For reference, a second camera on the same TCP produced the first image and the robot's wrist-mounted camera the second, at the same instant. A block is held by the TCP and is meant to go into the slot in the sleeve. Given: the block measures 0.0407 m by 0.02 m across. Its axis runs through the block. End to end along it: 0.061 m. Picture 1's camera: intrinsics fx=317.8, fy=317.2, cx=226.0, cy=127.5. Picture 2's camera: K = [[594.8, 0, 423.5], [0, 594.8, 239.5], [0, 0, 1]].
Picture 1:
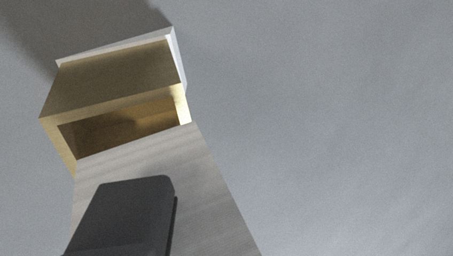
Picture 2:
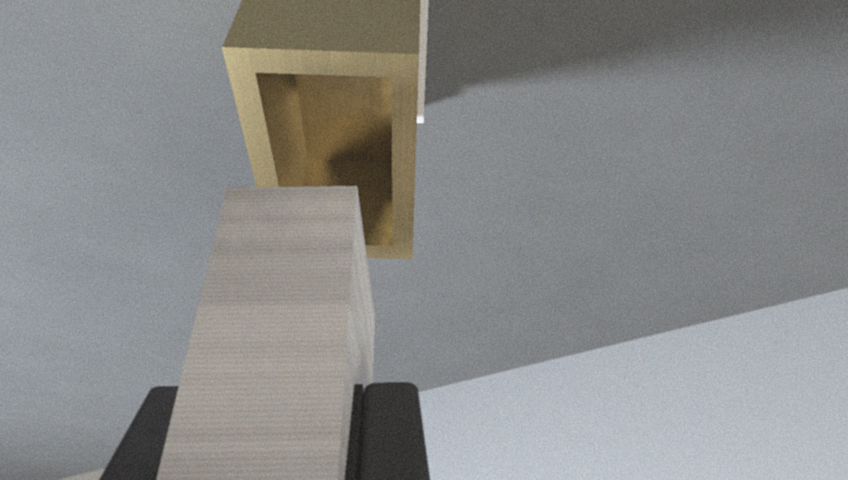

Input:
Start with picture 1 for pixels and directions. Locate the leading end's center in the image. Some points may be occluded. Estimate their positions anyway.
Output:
[146, 160]
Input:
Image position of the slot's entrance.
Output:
[125, 134]
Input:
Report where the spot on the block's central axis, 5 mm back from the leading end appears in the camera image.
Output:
[148, 168]
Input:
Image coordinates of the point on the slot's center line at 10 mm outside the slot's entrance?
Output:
[125, 149]
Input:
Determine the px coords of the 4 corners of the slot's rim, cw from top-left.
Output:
[56, 125], [172, 96], [185, 141], [81, 169]
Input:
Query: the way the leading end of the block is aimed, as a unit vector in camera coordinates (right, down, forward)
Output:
[-0.32, -0.50, 0.80]
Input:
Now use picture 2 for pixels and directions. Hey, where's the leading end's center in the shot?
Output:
[312, 259]
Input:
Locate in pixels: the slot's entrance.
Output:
[333, 171]
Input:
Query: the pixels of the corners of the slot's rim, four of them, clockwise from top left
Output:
[255, 72], [391, 77], [392, 246], [290, 243]
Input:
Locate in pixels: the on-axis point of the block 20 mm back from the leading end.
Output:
[300, 360]
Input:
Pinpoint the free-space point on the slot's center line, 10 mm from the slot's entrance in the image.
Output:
[327, 209]
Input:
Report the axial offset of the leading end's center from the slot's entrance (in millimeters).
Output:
16
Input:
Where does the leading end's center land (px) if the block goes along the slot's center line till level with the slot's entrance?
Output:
[323, 196]
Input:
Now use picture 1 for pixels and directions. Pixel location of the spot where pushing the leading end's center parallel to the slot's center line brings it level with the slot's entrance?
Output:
[144, 134]
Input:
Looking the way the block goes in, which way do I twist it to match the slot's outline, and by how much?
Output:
Clockwise, 2°
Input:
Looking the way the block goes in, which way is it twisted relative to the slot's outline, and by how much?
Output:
Counterclockwise, 2°
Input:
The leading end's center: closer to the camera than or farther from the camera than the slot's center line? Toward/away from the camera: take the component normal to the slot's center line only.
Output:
Farther
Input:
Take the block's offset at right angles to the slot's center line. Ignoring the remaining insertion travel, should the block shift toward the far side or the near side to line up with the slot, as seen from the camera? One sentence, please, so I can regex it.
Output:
It should shift toward the near side.
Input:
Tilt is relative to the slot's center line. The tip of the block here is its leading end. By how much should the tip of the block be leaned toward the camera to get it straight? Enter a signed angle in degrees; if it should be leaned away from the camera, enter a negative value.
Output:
3°
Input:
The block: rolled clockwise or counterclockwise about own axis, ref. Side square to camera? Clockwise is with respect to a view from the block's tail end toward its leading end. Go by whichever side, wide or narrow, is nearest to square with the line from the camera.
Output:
Counterclockwise
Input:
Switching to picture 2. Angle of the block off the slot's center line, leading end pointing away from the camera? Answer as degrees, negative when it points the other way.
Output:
-4
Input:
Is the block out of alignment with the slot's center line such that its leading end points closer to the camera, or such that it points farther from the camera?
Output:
Closer
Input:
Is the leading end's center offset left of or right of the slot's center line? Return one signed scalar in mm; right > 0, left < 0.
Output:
-1
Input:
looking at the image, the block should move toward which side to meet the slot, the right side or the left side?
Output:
the right side
